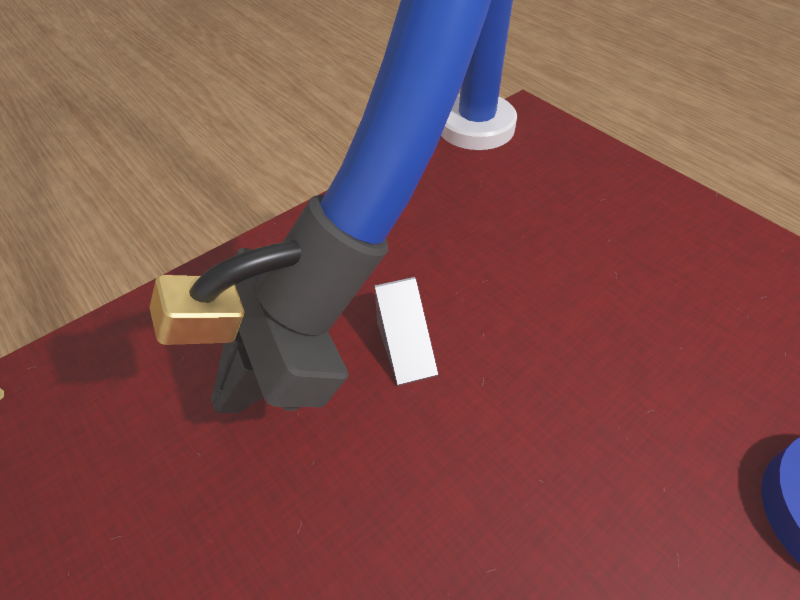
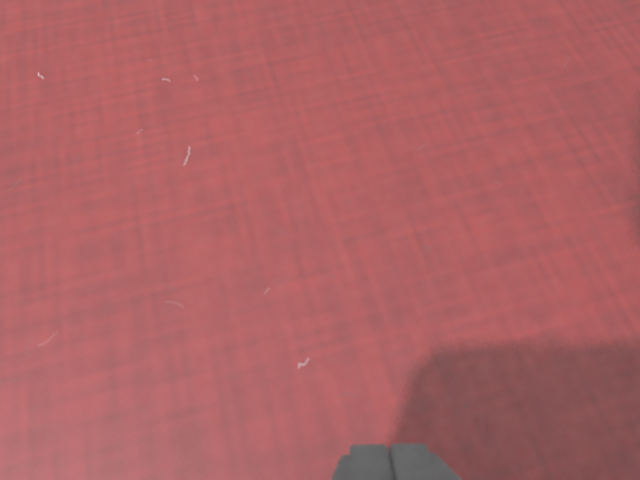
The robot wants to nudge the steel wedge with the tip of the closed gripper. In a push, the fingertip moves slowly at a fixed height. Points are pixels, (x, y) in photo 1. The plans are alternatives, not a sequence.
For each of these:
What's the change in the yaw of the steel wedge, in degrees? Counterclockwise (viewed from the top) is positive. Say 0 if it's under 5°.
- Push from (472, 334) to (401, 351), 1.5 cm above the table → -46
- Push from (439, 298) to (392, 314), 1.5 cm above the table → 34
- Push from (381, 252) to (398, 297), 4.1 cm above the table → 0
